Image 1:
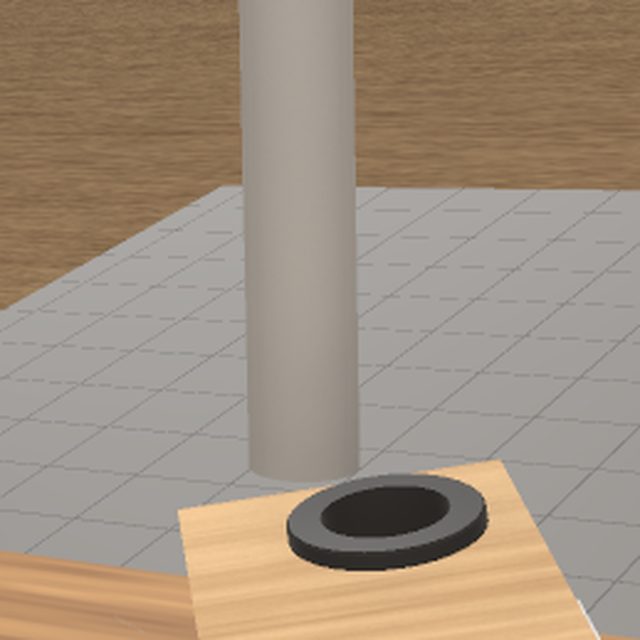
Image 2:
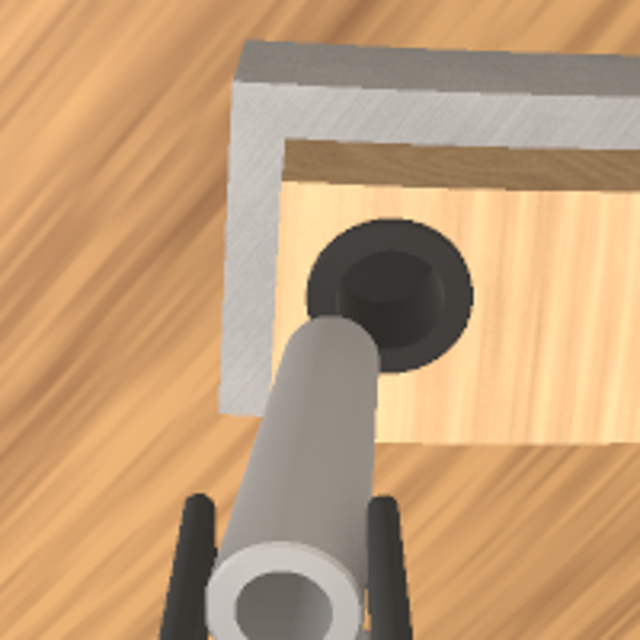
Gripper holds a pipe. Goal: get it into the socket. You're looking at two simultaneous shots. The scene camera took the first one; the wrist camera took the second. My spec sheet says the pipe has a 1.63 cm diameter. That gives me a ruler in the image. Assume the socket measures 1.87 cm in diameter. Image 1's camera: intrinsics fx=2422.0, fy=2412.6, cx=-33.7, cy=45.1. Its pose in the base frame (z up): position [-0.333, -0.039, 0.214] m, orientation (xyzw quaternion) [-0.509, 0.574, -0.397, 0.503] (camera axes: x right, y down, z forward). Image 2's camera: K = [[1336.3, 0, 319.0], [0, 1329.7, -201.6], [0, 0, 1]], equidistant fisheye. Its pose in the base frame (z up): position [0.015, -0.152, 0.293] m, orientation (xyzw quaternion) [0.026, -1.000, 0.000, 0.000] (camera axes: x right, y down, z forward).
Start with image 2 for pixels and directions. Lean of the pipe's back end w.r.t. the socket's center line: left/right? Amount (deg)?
3° left
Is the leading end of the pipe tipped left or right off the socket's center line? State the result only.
Right
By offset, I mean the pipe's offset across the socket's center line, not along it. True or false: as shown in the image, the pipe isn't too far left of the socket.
False
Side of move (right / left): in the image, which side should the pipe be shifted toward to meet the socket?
Right
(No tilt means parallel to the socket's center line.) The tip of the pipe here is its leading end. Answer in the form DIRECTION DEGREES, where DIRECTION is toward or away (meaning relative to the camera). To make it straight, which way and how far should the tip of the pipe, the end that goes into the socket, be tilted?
toward 8
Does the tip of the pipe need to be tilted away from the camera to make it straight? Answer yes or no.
no
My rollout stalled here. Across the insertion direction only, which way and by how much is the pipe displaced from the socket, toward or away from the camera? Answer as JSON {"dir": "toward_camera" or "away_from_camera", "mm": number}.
{"dir": "away_from_camera", "mm": 9}
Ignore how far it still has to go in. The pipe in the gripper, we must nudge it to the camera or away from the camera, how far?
To the camera, 9 mm.
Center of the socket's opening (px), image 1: [384, 511]
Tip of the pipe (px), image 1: [304, 465]
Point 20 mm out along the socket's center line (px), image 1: [364, 380]
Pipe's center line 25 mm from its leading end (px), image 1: [301, 300]
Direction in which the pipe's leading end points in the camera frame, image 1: [0.03, 0.99, 0.12]
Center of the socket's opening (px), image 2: [390, 300]
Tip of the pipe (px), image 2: [330, 361]
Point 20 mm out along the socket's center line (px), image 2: [396, 346]
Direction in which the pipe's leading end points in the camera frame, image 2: [0.06, 0.14, 0.99]
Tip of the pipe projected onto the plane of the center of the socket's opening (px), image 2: [330, 350]
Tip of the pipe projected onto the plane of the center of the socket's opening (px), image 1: [309, 497]
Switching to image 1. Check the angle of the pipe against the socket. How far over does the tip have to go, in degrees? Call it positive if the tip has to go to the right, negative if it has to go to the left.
+8°
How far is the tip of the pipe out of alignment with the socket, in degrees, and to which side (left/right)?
8 degrees, left
